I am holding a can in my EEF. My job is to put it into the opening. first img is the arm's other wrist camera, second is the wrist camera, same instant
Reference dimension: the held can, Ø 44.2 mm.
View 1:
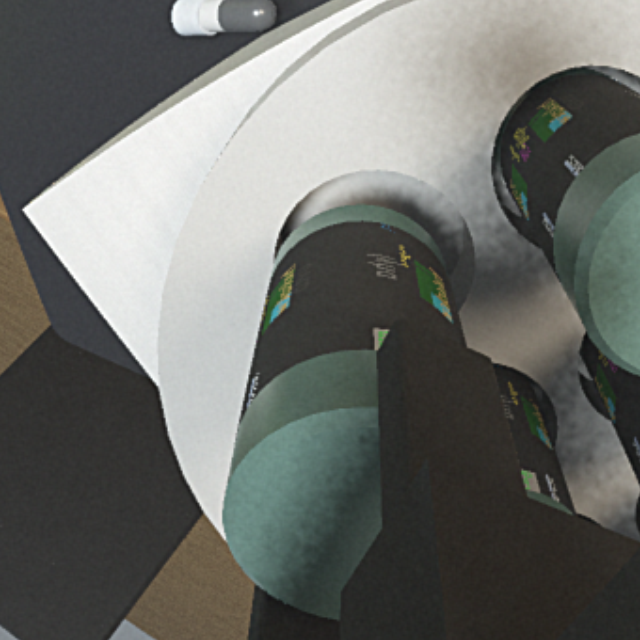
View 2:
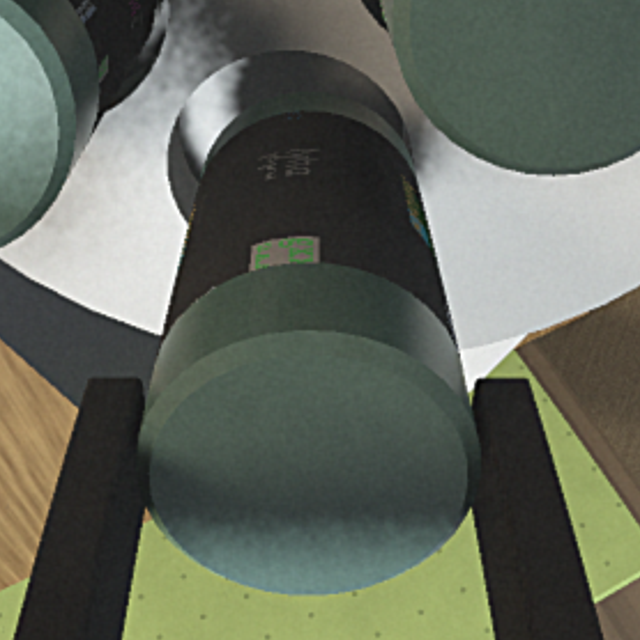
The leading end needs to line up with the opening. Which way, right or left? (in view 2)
Left

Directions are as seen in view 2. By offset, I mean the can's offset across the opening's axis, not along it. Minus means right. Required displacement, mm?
4.0 mm

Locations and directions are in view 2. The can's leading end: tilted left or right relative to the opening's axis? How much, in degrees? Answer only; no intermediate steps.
0°

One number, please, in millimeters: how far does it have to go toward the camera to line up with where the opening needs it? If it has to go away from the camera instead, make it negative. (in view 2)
+2.4 mm

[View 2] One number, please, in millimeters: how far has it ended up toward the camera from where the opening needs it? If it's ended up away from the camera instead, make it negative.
-2.4 mm
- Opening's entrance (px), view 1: (374, 266)
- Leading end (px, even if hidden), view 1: (359, 284)
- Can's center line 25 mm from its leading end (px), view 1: (360, 330)
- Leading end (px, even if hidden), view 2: (308, 189)
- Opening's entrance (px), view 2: (289, 167)
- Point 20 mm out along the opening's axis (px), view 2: (287, 206)
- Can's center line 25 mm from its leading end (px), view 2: (308, 243)
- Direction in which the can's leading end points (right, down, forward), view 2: [0.00, -0.61, 0.79]
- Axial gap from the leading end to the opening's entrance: 6.0 mm
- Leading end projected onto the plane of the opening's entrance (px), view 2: (308, 178)
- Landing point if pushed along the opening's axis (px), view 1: (359, 275)

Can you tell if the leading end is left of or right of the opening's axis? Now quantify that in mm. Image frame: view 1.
Left, 4.0 mm

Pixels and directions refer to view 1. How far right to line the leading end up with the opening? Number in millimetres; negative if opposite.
4.0
